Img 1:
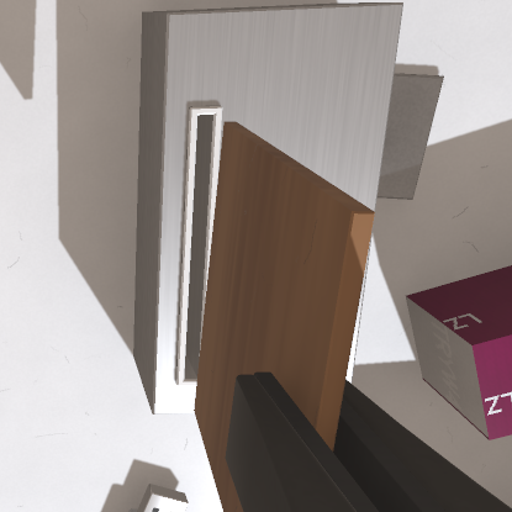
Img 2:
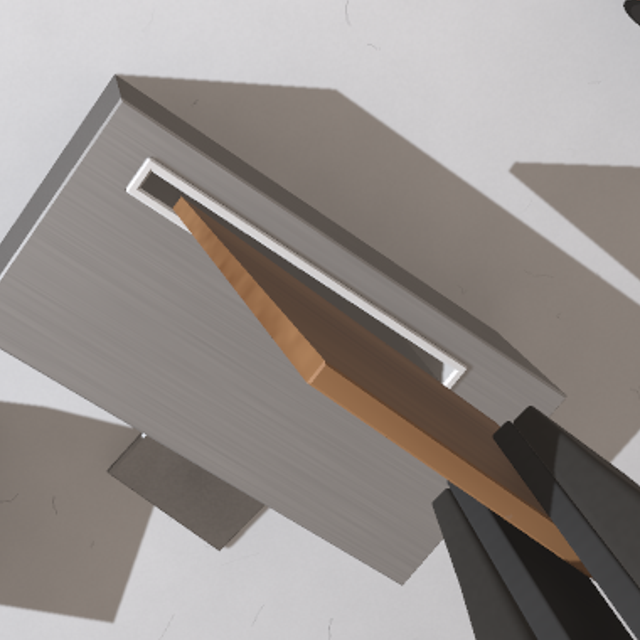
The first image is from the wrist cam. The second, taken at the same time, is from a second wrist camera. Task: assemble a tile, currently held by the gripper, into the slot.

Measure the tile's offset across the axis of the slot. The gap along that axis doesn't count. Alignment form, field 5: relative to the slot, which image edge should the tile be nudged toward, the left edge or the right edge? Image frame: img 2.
Left edge

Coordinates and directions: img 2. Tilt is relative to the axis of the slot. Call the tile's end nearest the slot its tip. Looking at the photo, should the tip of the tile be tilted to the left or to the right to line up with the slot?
To the right.

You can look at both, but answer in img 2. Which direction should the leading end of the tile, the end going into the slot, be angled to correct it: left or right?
right

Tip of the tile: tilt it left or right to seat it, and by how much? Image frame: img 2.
Right by 4°

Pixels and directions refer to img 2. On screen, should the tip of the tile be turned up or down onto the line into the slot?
up

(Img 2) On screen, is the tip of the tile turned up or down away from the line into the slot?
down

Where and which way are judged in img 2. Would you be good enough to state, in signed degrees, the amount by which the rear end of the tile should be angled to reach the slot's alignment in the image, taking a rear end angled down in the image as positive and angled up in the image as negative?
+4°

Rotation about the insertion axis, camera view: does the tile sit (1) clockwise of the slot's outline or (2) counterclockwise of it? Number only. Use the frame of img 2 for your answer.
1

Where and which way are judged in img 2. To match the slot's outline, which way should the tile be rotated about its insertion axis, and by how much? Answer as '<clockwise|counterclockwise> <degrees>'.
counterclockwise 3
